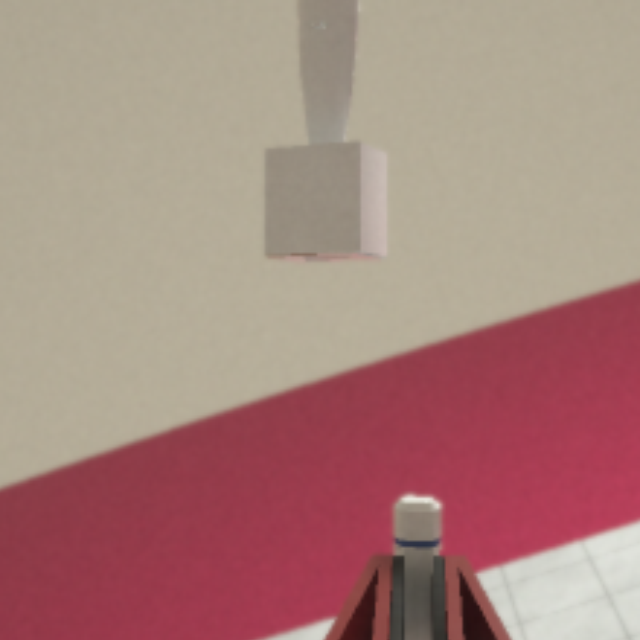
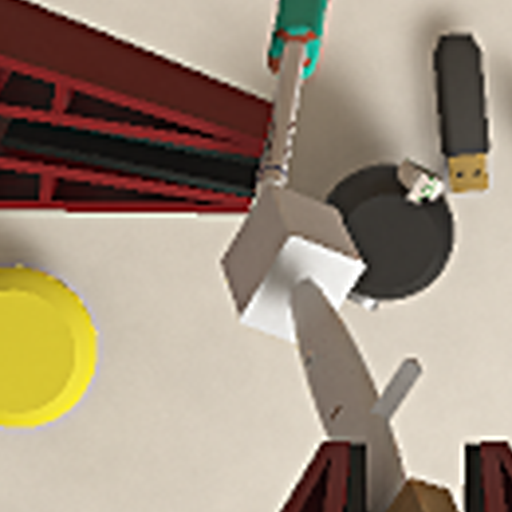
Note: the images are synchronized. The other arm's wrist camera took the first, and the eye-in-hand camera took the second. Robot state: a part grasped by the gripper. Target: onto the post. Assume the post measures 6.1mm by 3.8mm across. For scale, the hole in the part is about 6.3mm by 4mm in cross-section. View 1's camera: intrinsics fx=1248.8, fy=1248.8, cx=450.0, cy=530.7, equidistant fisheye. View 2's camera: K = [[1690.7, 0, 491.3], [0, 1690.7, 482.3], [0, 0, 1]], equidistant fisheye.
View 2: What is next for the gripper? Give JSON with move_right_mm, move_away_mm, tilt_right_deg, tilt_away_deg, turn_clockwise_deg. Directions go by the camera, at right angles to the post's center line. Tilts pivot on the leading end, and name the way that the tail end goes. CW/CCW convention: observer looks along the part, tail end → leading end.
{"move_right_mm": -2.2, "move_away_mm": 11.6, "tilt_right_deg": -16, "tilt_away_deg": 0, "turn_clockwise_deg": -14}
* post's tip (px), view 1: [417, 499]
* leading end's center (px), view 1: [326, 258]
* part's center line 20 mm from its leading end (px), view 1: [326, 101]
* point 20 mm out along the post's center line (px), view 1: [419, 352]
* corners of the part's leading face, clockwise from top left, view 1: [262, 257], [359, 253], [388, 259], [296, 263]
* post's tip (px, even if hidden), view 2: [267, 201]
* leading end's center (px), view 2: [278, 236]
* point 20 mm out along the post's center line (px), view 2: [256, 268]
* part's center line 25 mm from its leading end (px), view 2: [323, 346]
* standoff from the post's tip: 31.7 mm
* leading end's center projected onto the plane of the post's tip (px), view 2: [294, 131]
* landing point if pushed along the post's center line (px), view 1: [329, 494]
